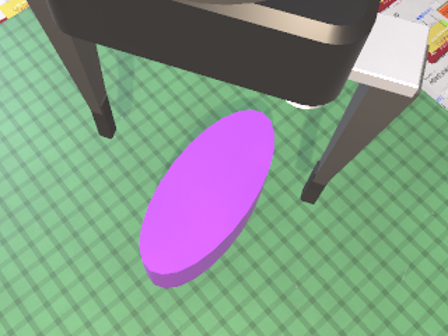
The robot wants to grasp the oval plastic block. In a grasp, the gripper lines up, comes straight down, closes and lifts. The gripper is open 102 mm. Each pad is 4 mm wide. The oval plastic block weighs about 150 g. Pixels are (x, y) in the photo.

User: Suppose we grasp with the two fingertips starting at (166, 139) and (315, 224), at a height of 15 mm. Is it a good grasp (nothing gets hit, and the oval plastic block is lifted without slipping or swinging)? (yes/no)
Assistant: yes
